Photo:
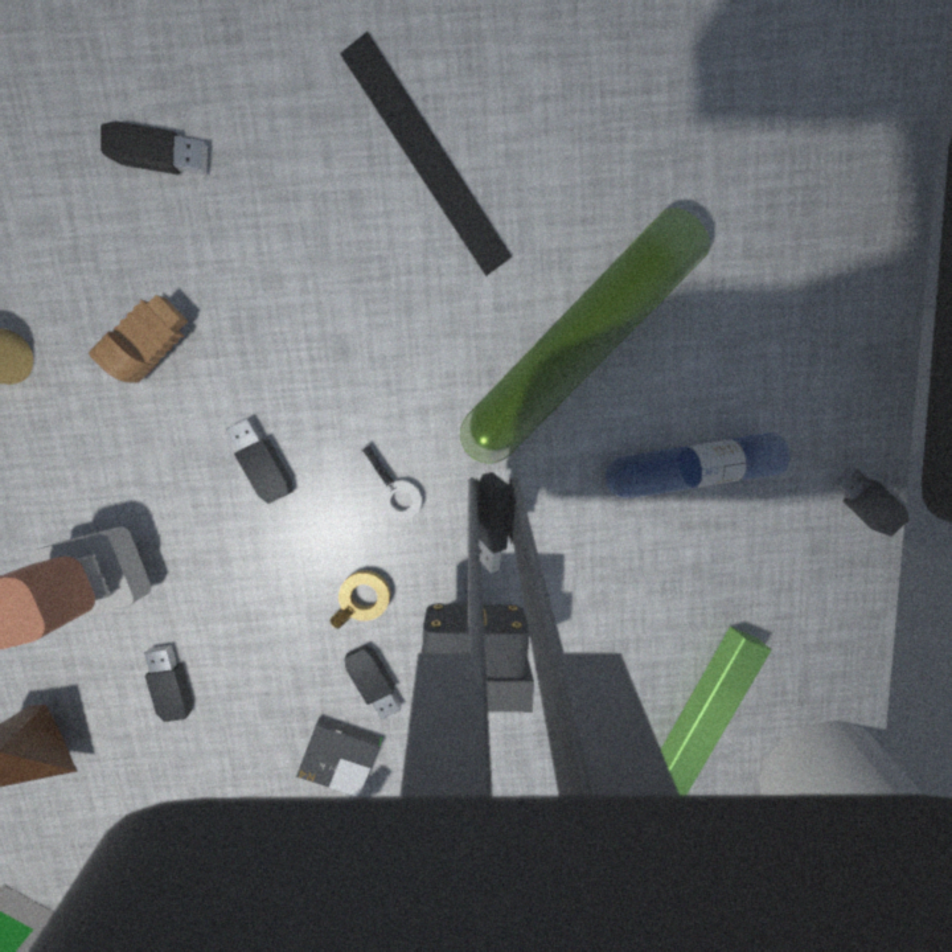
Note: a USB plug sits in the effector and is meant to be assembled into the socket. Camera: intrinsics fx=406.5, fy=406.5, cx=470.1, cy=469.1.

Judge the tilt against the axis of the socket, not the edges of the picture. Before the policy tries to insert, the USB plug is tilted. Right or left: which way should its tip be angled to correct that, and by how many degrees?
Right, 2 degrees
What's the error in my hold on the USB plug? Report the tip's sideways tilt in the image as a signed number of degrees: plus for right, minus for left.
-2°
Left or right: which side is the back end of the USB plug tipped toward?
Right
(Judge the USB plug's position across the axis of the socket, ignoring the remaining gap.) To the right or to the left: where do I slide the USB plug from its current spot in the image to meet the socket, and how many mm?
To the left, 3.0 mm
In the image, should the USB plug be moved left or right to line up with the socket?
Left
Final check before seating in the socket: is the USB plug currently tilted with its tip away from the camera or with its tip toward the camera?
It is tilted with its tip 18° away from the camera.
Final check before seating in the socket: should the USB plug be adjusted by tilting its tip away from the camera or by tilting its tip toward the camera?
It should be adjusted by tilting its tip 18° toward the camera.
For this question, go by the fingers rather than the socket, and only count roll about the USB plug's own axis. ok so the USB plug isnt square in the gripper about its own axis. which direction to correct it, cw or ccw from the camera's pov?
cw
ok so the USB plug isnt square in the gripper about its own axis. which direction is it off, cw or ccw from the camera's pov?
ccw
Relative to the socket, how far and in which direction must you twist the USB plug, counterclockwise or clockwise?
Twist it 30° clockwise.
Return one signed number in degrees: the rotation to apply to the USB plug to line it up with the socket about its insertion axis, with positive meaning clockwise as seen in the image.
30
